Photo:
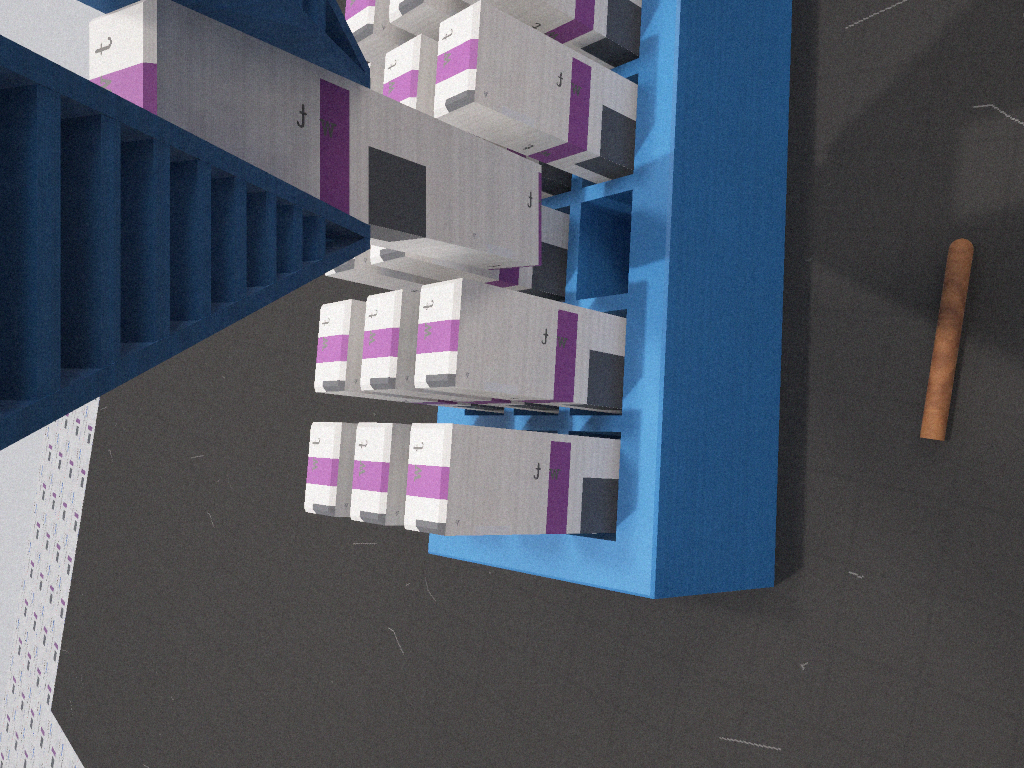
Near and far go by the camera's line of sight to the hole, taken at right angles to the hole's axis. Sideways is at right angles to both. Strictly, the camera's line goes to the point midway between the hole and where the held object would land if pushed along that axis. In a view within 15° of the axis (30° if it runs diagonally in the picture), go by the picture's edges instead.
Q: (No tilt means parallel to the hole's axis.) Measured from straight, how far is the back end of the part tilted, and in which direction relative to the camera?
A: 17°, toward the camera
